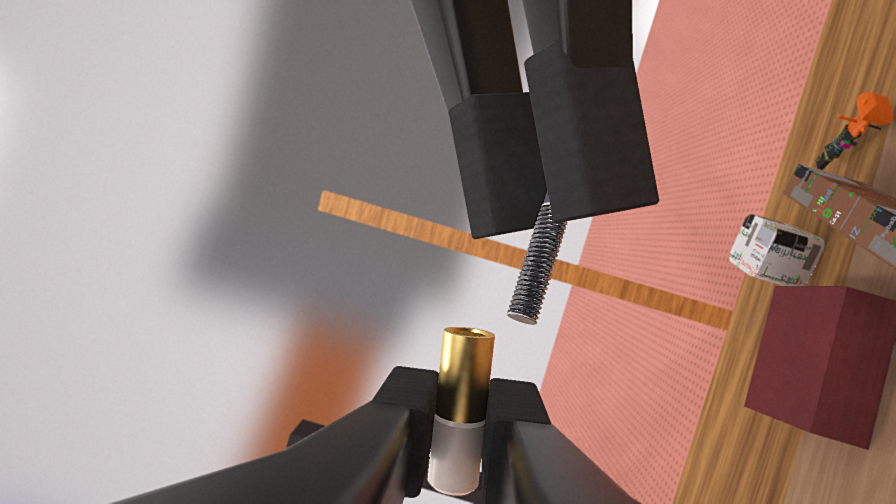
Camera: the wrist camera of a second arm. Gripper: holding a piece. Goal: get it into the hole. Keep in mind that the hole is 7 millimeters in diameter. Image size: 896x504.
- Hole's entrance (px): (469, 332)
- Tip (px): (521, 319)
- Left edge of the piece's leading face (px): (506, 314)
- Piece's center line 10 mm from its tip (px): (537, 269)
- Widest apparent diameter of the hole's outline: 34 px
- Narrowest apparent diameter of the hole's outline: 6 px
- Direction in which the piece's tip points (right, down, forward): [-0.33, 0.91, -0.26]
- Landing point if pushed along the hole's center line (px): (518, 349)
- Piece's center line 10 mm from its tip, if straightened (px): (527, 265)

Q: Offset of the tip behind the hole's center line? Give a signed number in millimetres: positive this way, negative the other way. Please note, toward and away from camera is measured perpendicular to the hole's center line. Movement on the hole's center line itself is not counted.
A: -10.3

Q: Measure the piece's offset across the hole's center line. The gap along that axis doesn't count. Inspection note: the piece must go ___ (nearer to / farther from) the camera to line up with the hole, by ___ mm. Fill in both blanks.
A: Farther from, 10.3 mm

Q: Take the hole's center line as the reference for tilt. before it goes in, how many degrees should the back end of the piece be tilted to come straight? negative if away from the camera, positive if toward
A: +20°

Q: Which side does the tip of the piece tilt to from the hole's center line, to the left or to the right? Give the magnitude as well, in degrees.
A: 11 degrees left

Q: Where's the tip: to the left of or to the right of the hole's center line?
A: Right

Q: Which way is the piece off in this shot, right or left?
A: It's off to the right.
